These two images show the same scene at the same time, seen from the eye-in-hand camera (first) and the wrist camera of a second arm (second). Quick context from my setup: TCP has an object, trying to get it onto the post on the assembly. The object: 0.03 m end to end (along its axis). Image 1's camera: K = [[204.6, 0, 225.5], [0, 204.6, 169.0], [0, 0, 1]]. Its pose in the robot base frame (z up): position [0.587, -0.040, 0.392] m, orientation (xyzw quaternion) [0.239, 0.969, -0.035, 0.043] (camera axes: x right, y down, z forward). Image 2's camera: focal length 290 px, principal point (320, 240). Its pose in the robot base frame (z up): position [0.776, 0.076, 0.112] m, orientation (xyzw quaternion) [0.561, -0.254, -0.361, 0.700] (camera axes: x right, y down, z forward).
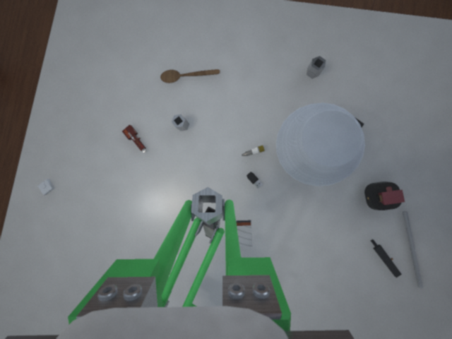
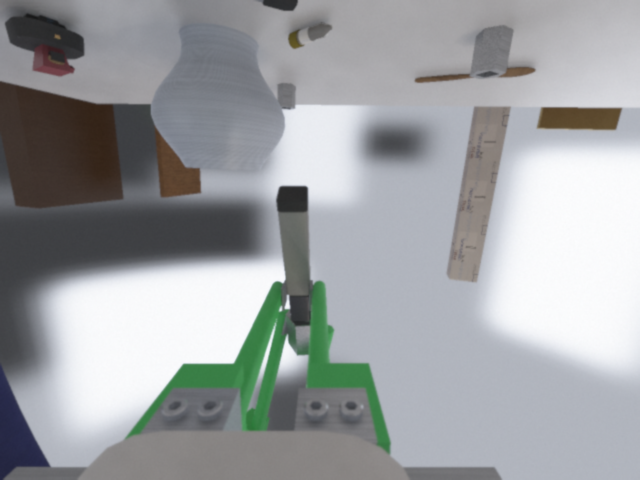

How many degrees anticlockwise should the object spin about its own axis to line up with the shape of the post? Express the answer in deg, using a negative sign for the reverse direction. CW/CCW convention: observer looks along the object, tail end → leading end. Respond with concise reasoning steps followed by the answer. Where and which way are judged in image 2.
Across its leading end, its midline runs from (290, 307) to (319, 318)
Matched to the post, that would run from (288, 312) to (321, 313)
So it's rolled about 25° anticlockwise
So: -25

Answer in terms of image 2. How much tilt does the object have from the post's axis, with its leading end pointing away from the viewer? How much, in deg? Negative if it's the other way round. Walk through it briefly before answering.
Leading end at (304, 312)
30 mm back along its center line: (305, 341)
If it were straight, that would be at (306, 337)
The difference has a component of 4.4 px toward the viewer
At about 1.19 px/mm, that's 4.4 / 1.19 = 3.7 mm
Its tail end leans asin(3.7 / 30) = 7° that way, so its leading end points away from the viewer
So: 7

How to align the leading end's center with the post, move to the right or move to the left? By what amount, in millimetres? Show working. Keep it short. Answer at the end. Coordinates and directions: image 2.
Leading end at (304, 312), post at (300, 314)
Gap along the axis ≈ 1.9 mm
Pushed straight on, it lands at (304, 311)
Its miss has a component of 4.1 px to the right
Scale that way ≈ 1.47 px/mm
Offset = 4.1 / 1.47 = 2.8 mm
So: left, 2.8 mm

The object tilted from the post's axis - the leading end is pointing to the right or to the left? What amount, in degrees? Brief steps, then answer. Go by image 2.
Leading end at (304, 312)
30 mm back along its center line: (305, 341)
If it were straight, that would be at (306, 337)
The difference has a component of 0.8 px to the left
At about 1.33 px/mm, that's 0.8 / 1.33 = 0.6 mm
Its tail end leans asin(0.6 / 30) = 1° that way, so its leading end points to the right
So: right, 1 deg
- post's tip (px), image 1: (211, 214)
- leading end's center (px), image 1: (210, 210)
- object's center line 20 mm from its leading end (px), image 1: (208, 206)
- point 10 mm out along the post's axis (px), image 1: (210, 211)
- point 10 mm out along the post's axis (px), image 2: (301, 323)
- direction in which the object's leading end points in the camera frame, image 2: [0.01, -0.85, -0.53]
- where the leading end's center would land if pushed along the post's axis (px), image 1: (210, 210)

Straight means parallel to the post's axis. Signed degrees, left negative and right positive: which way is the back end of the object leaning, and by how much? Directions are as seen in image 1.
-3°

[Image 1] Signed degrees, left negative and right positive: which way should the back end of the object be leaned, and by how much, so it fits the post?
+3°
